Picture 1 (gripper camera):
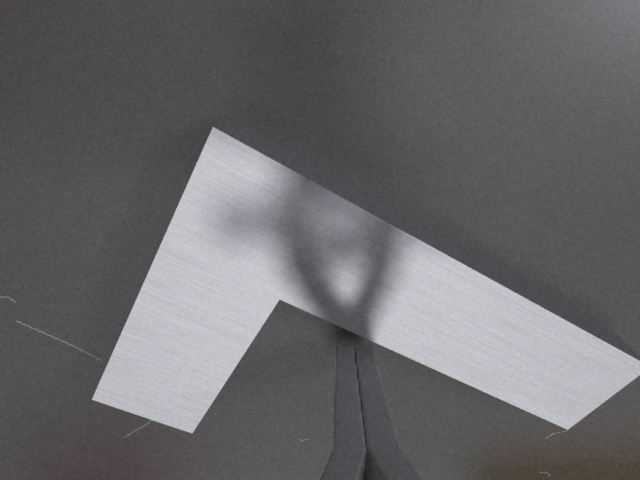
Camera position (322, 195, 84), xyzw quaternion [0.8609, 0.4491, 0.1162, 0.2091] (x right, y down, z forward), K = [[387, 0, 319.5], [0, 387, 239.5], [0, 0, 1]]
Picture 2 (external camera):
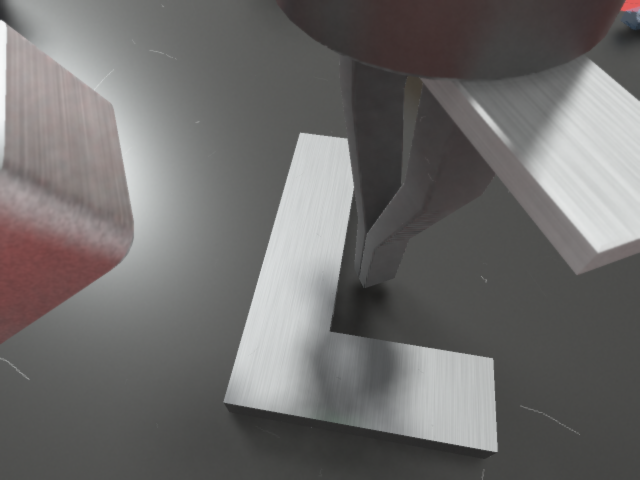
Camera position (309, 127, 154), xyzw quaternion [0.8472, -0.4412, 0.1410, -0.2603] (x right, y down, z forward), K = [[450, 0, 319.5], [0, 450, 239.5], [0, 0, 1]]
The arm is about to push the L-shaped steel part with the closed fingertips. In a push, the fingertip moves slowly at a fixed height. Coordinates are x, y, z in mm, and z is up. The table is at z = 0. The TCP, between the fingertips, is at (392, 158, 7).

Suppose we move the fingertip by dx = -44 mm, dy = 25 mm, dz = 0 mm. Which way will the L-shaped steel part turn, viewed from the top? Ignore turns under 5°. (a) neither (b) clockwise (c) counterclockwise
c
